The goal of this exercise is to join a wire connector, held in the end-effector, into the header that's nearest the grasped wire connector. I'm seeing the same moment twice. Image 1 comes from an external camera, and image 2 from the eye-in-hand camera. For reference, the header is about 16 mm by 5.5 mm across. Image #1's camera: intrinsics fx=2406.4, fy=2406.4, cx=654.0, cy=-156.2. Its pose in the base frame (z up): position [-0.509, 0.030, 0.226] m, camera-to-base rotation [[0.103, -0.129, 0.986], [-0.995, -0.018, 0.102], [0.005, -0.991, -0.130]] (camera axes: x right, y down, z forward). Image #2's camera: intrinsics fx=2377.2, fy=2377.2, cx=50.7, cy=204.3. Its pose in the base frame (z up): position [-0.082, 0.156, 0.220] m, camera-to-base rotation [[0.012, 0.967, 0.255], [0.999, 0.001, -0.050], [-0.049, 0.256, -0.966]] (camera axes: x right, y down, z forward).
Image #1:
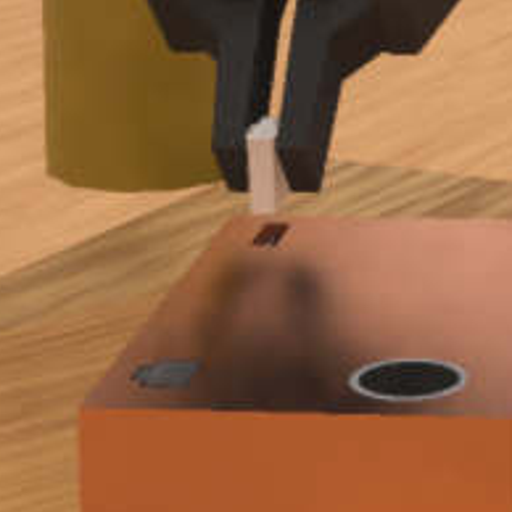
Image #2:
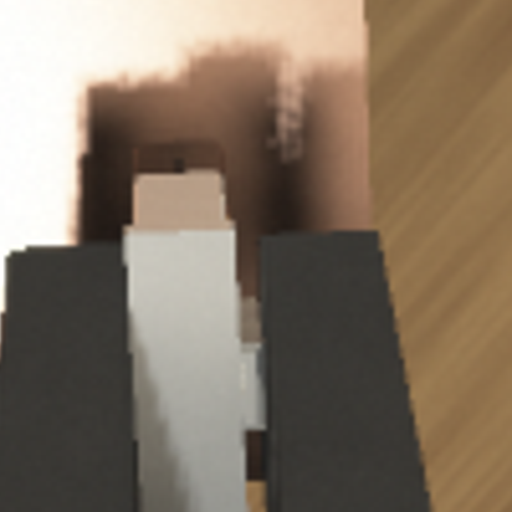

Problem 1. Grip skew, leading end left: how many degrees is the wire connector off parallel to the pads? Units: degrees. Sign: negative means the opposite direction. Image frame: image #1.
0
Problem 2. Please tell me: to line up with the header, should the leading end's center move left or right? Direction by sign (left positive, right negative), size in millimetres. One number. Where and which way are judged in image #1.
0.0
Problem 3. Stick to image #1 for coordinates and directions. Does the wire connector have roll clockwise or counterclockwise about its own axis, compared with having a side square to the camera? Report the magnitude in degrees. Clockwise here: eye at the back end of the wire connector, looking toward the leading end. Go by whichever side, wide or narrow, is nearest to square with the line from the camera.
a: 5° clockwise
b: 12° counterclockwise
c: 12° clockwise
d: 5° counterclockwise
c
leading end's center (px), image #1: (270, 203)
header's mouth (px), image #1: (270, 234)
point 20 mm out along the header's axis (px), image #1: (269, 139)
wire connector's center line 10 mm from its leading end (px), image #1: (269, 156)
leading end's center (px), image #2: (184, 302)
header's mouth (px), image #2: (184, 270)
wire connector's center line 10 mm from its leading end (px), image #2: (186, 355)
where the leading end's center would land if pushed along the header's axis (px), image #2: (184, 270)
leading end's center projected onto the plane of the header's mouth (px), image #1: (270, 234)
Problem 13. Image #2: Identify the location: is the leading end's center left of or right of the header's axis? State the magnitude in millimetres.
0.0 mm
